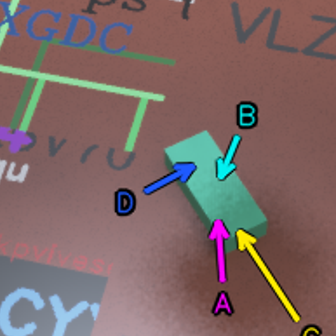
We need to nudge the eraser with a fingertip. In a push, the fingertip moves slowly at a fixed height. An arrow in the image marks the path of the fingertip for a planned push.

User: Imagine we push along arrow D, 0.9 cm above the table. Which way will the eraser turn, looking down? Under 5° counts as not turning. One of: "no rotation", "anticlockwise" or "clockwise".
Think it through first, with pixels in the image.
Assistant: The push goes from (146, 190) to (192, 166).
In the image, it goes mostly right.
The center of mass is at (214, 191).
The push's line passes above the center of mass.
Pushing right, above the center of mass, turns it clockwise.
Answer: clockwise
